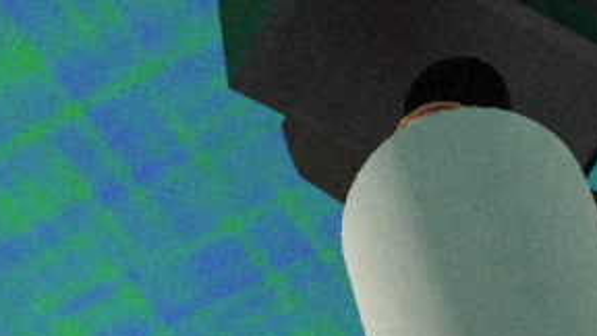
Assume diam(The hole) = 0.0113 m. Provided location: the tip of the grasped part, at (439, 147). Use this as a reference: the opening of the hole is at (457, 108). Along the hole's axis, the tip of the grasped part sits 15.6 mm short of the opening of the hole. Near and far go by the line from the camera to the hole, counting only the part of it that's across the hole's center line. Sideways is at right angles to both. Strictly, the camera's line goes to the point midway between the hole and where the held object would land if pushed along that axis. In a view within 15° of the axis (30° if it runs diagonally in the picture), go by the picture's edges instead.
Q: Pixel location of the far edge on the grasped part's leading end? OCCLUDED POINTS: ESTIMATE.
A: (454, 189)

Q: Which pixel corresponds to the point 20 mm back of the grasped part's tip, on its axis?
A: (467, 230)

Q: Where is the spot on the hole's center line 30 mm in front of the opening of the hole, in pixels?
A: (500, 224)

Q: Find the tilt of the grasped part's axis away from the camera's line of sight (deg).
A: 22.8

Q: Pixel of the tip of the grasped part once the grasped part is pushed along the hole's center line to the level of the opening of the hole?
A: (420, 91)

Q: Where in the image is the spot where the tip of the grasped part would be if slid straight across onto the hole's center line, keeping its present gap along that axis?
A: (478, 165)

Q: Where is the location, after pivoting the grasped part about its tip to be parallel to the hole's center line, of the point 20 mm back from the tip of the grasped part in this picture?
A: (467, 230)

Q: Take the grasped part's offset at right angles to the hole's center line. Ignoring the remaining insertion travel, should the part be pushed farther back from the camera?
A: Yes.

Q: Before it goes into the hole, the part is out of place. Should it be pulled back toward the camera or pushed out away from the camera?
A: Pushed out
